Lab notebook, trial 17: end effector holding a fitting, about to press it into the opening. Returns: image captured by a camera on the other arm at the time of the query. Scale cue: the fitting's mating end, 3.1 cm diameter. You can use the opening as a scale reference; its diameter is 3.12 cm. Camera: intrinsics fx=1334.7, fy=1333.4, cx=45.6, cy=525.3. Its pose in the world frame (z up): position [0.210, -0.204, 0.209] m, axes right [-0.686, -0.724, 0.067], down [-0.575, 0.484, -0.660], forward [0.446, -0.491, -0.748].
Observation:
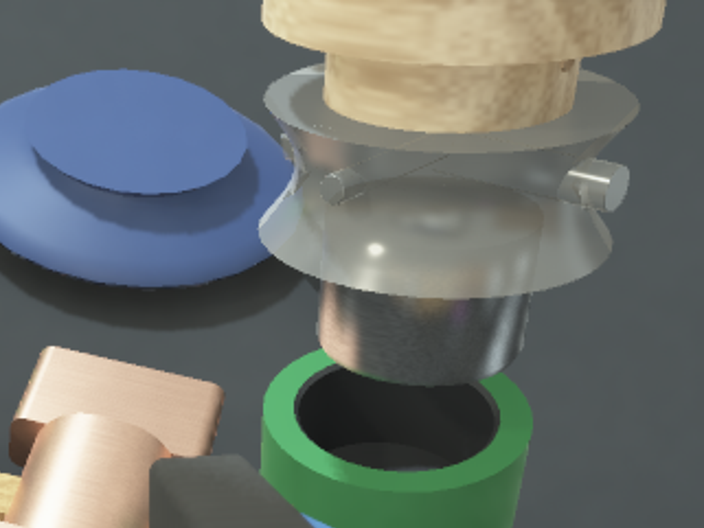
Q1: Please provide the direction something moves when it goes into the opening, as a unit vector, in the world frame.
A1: [-0.20, 0.00, -0.98]
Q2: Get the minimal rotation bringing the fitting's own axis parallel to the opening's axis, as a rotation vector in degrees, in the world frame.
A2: [-6, -4, 1]
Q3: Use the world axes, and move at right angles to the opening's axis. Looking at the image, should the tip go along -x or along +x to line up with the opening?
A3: +x
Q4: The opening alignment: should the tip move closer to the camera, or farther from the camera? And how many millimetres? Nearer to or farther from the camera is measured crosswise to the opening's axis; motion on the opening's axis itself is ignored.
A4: 1.2 mm farther
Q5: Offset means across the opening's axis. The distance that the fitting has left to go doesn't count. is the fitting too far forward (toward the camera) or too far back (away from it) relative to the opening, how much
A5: too far forward, 1.2 mm
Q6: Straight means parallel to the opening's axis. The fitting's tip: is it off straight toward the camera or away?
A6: Toward, by 7°.
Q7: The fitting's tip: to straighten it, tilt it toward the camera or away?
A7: Away, by 7°.
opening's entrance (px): (395, 409)
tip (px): (417, 342)
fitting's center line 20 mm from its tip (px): (431, 219)
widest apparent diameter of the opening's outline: 196 px
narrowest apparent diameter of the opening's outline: 110 px
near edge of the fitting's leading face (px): (412, 385)
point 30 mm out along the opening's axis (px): (415, 245)
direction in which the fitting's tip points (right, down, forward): [0.05, 0.84, 0.54]
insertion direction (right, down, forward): [0.07, 0.76, 0.64]
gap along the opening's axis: 13.9 mm
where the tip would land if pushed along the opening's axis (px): (408, 415)
